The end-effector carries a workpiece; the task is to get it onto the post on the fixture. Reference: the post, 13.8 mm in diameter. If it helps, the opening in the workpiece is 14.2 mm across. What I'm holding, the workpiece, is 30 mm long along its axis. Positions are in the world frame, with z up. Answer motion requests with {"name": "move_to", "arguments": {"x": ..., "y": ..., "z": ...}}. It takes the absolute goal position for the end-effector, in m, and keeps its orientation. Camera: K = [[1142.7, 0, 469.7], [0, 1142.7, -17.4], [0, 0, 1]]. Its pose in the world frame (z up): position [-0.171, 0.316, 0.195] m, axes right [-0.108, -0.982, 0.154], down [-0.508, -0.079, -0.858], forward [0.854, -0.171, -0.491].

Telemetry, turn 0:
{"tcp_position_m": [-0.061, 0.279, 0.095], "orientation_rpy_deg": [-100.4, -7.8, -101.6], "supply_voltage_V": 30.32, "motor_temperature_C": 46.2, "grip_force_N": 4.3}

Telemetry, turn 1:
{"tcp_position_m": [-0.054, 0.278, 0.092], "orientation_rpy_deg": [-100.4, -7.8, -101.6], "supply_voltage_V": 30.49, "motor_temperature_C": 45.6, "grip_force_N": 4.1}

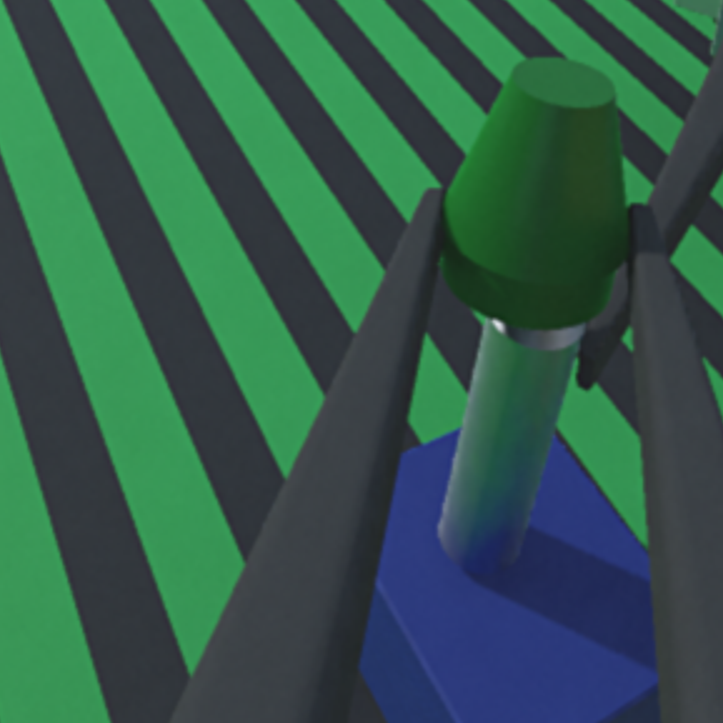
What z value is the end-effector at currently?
0.092 m

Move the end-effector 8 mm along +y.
{"name": "move_to", "arguments": {"x": -0.054, "y": 0.286, "z": 0.092}}
